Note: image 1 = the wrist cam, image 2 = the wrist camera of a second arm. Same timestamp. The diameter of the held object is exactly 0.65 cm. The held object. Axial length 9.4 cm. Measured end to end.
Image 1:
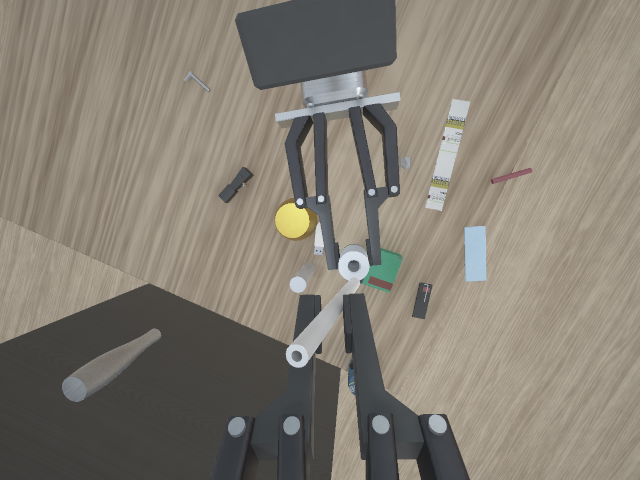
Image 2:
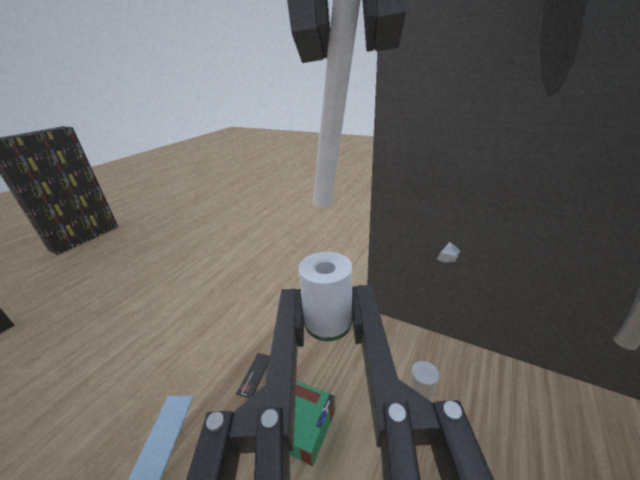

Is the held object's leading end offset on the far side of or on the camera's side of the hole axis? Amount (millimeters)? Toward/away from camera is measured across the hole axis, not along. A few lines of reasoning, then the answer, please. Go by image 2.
Image 2: leading end at [322, 202], hole at [325, 266]
Image 1: leading end at [354, 283], hole at [353, 266]
Let g be the gap along the axis, d the offset away from image 2's camera, and s the offset to the right in image 2
s ≈ 0.1 mm
In image 2 it looks 21.8 mm out along the axis: 0.81 g + 0.59 d = 21.8
In image 1 it looks 9.5 mm out along the axis: 0.24 g + 0.96 d + 0.12 s = 9.5
Solving: g = 24.1 mm, d = 3.9 mm
Answer: 3.9 mm to the far side
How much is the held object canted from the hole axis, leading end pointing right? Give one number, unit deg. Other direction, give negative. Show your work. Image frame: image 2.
Leading end at [322, 202]
50 mm back along its center line: [343, 25]
If it were straight, that would be at [312, 25]
The difference has a component of 30.1 px right
At about 3.95 px/mm, that's 30.1 / 3.95 = 7.6 mm
Its tail end leans asin(7.6 / 50) = 9° that way, so its leading end points left
Answer: -9
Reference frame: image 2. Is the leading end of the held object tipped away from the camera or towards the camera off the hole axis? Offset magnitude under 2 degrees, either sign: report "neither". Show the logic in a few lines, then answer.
If it were straight, the held object would be seen about 66° from end-on
It's seen about 61° from end-on
Its tail end leans 66 - 61 = 5° towards the camera, so its leading end points away from the camera
Answer: away
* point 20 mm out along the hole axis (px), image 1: [353, 274]
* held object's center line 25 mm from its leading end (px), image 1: [345, 293]
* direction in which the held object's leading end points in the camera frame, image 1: [0.27, -0.07, 0.96]
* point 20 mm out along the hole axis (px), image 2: [322, 218]
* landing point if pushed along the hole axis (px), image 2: [325, 260]
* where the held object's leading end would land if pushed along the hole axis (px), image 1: [354, 272]
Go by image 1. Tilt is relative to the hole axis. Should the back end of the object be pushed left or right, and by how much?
Right, 9°
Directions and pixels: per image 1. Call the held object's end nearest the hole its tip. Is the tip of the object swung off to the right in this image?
Yes.
